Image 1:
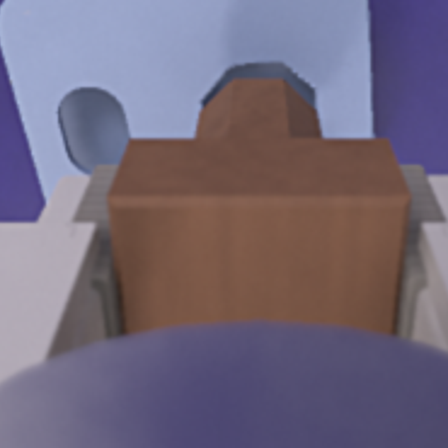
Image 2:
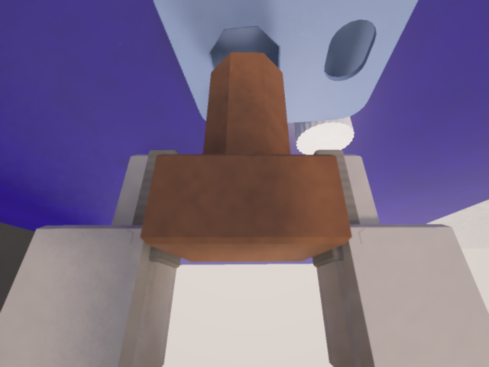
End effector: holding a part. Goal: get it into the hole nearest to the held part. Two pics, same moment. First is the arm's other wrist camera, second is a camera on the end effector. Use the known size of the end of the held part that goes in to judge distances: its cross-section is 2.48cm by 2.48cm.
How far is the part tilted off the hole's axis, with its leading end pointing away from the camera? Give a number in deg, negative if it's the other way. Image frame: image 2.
-1
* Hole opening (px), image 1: [261, 117]
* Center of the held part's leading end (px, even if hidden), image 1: [258, 132]
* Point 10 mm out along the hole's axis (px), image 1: [261, 137]
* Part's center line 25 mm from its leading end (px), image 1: [258, 190]
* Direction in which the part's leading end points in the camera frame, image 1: [0.00, -0.42, 0.91]
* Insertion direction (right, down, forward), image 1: [0.00, -0.44, 0.90]
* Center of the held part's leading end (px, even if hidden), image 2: [246, 83]
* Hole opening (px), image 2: [245, 64]
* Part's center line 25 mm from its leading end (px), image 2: [246, 139]
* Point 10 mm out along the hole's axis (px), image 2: [245, 82]
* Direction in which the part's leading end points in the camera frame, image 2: [0.00, -0.91, 0.42]
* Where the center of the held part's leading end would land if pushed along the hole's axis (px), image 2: [246, 66]
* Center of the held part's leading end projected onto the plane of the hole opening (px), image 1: [258, 114]
